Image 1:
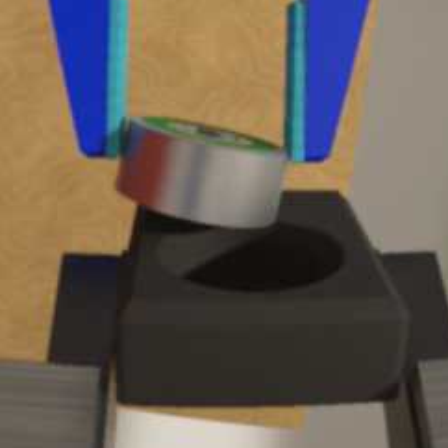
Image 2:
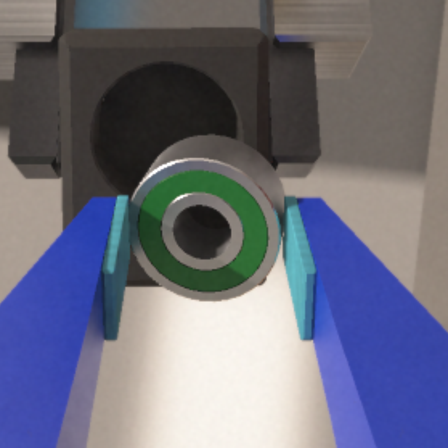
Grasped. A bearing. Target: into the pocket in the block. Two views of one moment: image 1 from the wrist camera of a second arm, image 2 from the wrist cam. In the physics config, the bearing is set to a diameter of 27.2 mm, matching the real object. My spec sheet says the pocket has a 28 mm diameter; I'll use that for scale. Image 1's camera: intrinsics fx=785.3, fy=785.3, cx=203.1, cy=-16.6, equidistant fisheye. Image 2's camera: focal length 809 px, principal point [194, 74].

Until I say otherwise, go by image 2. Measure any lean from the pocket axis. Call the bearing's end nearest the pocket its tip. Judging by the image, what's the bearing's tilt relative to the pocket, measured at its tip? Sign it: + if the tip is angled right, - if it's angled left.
11.9°

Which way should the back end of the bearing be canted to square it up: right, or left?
It should be canted right.

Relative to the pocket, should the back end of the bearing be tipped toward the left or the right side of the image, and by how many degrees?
Toward the right side, 11.9 degrees

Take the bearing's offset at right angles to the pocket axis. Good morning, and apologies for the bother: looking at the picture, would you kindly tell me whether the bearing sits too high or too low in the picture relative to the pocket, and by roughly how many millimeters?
Too low, by 11.8 mm

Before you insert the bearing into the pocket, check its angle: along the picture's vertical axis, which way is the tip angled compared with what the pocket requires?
Up

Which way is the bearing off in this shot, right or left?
It's off to the right.

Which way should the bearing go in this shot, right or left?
It should go left.

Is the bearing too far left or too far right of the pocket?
right
